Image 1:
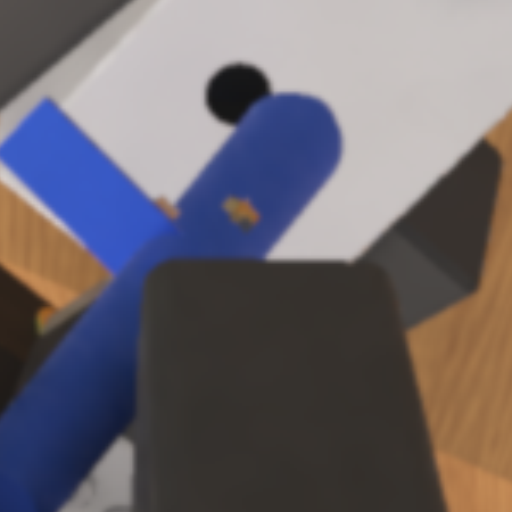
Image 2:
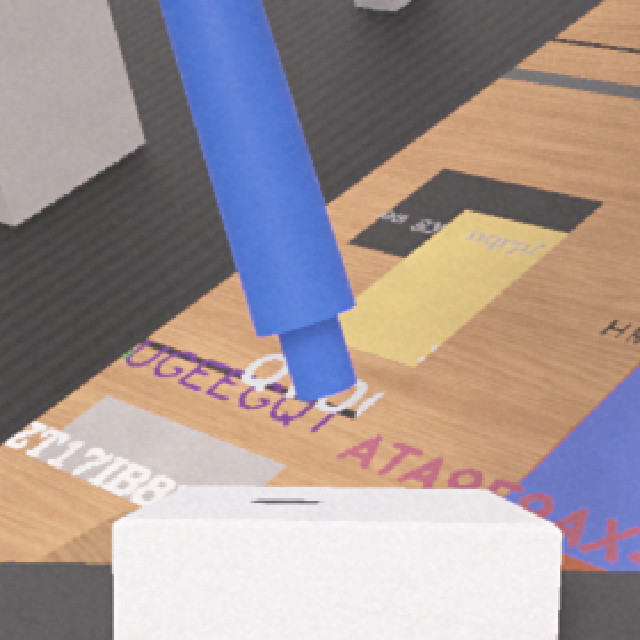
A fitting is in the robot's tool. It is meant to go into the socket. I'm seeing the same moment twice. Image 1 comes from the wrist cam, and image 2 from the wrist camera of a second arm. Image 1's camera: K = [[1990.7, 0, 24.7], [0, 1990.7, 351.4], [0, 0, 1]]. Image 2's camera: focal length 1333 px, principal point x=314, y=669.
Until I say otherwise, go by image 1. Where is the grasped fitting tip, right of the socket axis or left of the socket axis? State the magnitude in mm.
4.0 mm right
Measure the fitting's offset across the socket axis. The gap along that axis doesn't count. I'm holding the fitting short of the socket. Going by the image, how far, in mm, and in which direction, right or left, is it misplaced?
4.0 mm, right
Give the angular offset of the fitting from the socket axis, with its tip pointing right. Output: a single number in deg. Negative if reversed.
17
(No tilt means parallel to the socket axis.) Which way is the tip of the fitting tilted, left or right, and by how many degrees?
Right, 17 degrees
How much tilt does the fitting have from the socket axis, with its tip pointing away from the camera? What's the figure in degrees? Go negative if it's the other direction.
11
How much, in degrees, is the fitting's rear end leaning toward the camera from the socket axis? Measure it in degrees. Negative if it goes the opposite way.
11
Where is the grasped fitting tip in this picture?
x=306, y=124
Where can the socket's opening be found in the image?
x=238, y=94
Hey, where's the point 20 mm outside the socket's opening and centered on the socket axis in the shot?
x=268, y=199
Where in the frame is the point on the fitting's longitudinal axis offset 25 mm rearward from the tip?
x=218, y=232
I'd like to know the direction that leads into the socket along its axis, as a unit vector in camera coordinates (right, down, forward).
[0.00, -0.46, 0.89]
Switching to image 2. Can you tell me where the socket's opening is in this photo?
x=286, y=501
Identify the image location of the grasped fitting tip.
x=327, y=391
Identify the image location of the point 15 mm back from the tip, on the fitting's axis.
x=262, y=175
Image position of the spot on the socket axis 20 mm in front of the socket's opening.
x=289, y=199
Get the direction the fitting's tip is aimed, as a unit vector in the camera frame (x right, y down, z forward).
[0.29, 0.90, 0.33]
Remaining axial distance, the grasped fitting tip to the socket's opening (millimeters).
7.5 mm
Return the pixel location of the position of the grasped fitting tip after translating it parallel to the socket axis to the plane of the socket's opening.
x=326, y=499
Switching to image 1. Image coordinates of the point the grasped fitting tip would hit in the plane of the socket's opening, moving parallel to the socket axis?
x=293, y=87
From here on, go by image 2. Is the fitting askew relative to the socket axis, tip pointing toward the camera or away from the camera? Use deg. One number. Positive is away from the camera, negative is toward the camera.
9
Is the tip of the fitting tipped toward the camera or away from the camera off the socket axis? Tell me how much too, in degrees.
9° away
